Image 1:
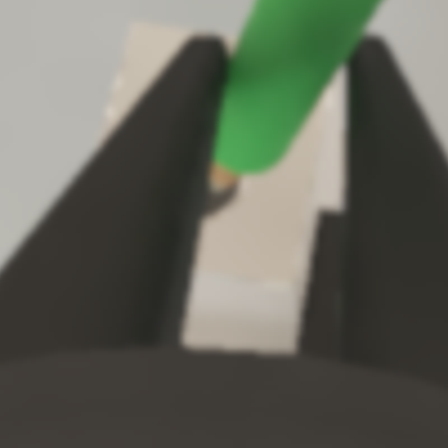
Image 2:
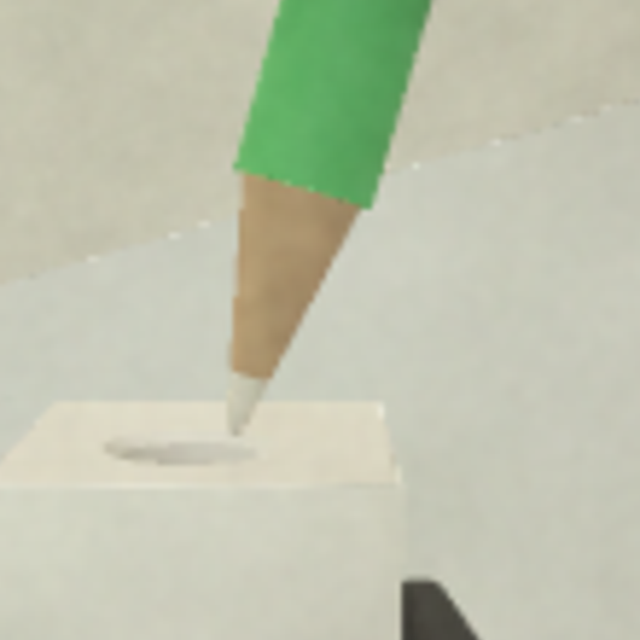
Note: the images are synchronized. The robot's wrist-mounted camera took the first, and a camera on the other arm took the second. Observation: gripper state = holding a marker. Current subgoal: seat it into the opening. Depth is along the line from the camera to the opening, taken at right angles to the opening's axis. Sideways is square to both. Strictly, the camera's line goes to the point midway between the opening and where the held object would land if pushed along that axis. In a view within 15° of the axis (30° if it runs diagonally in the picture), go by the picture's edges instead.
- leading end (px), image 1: (216, 187)
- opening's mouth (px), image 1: (196, 174)
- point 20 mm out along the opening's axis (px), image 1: (180, 128)
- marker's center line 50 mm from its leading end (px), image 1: (286, 57)
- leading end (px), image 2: (233, 435)
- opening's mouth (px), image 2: (191, 446)
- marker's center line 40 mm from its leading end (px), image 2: (347, 29)
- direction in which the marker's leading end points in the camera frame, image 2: [-0.28, 0.95, 0.12]
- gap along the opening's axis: 0.0015 m
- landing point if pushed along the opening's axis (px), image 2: (233, 450)
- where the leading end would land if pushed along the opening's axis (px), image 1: (217, 190)

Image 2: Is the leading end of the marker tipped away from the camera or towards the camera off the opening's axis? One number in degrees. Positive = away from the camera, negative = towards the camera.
-2

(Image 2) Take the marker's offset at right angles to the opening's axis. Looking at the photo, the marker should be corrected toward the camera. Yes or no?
No

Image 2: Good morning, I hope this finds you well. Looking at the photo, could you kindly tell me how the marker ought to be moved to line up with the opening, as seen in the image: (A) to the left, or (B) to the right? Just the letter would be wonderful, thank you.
A

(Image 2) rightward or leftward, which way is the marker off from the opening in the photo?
rightward

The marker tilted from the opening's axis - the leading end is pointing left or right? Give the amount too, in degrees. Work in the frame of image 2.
left, 16 degrees

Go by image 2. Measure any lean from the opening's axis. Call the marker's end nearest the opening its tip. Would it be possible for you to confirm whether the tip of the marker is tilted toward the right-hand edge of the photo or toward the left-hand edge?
It is tilted toward the left-hand edge.

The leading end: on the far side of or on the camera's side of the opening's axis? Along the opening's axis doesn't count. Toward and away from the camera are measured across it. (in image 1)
camera's side

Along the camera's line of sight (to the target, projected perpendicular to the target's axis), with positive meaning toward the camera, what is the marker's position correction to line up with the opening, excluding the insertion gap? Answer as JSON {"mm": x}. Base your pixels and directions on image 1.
{"mm": -3.9}
